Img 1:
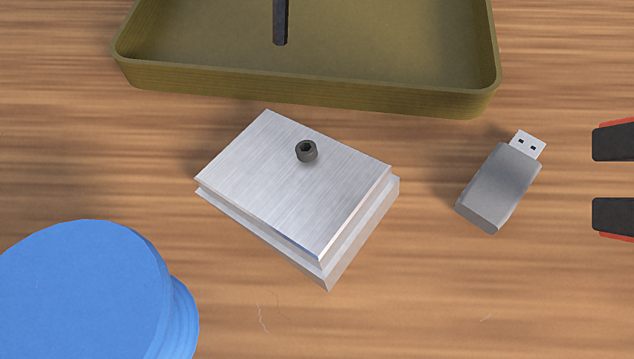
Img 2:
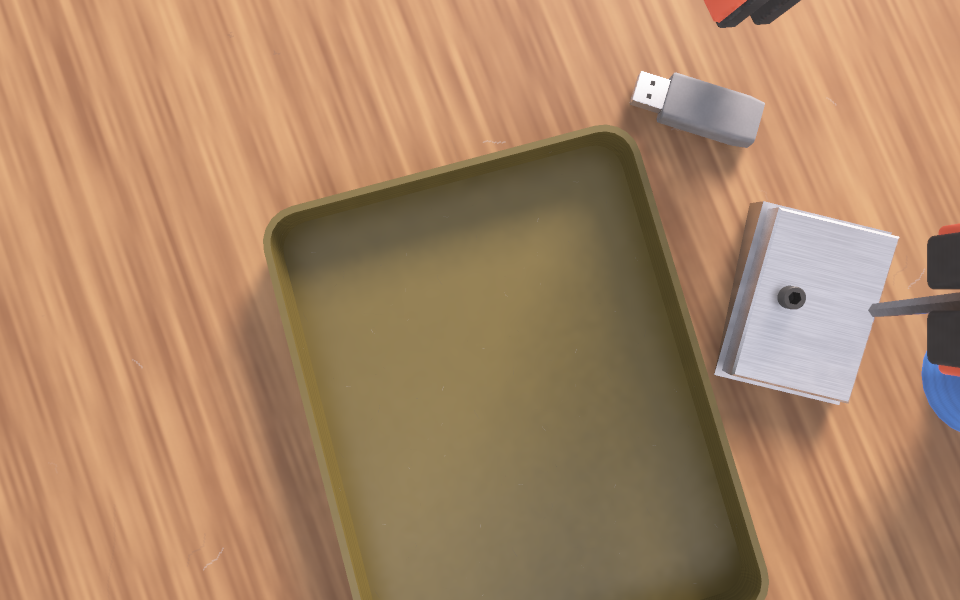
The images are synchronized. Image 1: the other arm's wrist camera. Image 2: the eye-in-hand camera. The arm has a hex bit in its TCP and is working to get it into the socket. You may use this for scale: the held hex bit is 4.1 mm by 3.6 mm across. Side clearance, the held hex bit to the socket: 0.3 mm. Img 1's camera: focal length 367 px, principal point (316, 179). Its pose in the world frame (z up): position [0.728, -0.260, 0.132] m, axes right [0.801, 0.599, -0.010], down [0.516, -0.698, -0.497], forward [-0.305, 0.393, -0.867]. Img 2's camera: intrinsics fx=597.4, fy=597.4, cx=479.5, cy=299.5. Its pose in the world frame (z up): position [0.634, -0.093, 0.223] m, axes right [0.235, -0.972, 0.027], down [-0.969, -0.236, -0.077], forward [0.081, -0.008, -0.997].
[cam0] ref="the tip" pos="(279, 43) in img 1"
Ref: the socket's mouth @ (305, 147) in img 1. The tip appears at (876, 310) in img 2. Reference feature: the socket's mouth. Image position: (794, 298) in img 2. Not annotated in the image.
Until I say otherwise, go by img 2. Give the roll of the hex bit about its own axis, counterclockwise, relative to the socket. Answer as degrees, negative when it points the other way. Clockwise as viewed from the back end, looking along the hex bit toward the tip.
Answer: 14

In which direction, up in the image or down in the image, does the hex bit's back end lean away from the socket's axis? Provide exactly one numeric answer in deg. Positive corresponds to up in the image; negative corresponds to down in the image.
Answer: 5

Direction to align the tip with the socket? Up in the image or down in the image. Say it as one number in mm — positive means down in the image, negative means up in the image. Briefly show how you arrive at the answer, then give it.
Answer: Tip at (876, 310), socket at (794, 298)
Gap along the axis ≈ 44.0 mm
Pushed straight in, it lands at (794, 296)
Its miss has a component of 1.4 px up in the image
Scale that way ≈ 2.89 px/mm
Offset = 1.4 / 2.89 = 0.5 mm
So: 0.5

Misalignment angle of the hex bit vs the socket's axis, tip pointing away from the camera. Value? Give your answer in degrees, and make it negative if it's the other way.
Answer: 16
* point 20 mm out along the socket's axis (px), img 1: (294, 107)
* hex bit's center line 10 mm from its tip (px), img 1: (280, 5)
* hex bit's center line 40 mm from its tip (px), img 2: (945, 303)
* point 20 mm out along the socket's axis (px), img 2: (827, 303)
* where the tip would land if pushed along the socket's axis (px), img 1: (306, 147)
